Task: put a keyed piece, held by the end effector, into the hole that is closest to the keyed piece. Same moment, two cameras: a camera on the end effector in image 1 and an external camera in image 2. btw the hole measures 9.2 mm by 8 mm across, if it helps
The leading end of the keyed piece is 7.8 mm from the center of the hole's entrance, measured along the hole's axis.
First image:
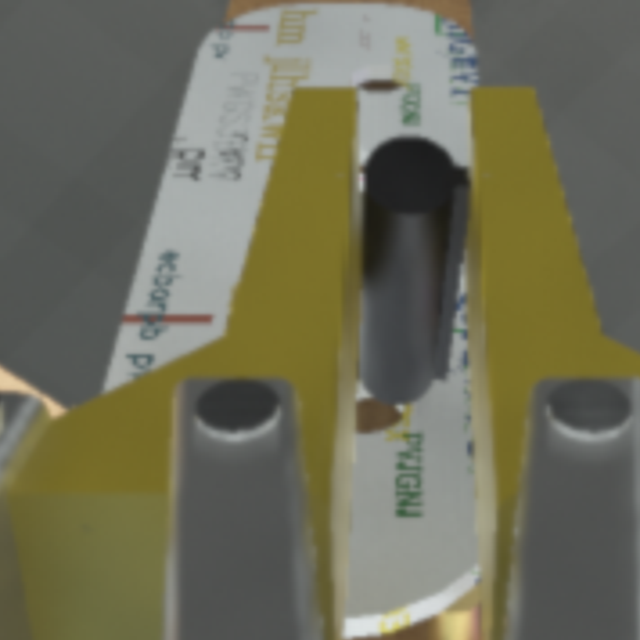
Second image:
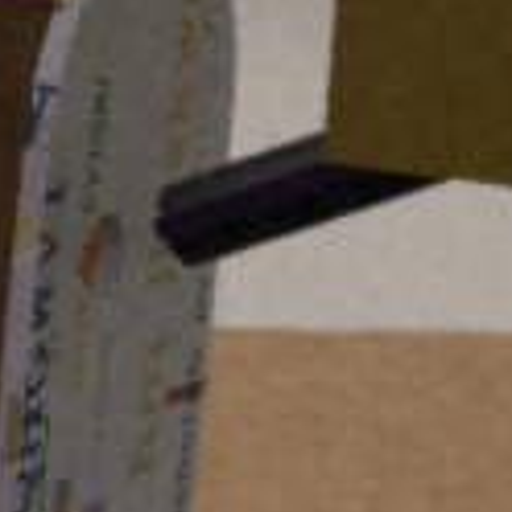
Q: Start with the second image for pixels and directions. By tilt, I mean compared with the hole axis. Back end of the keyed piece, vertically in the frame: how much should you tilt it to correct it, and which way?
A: 25°, down
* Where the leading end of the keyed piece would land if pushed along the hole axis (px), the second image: [94, 213]
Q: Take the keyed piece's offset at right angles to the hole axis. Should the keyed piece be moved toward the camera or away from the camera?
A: away from the camera
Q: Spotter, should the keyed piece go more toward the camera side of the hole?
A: No
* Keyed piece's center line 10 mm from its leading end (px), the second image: [284, 190]
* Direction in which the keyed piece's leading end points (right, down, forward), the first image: [-0.04, 0.56, 0.83]
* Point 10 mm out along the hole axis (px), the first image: [364, 326]
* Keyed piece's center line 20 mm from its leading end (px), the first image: [404, 265]
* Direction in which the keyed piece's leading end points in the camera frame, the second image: [-0.89, 0.34, 0.32]
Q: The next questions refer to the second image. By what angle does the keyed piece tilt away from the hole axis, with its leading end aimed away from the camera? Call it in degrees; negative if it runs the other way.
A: +7
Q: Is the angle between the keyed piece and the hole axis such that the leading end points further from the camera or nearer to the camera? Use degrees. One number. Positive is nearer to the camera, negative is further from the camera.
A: -7
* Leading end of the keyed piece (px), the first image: [396, 370]
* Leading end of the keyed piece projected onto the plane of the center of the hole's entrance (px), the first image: [397, 432]
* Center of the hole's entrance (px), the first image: [366, 406]
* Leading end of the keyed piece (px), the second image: [180, 225]
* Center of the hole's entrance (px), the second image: [105, 257]
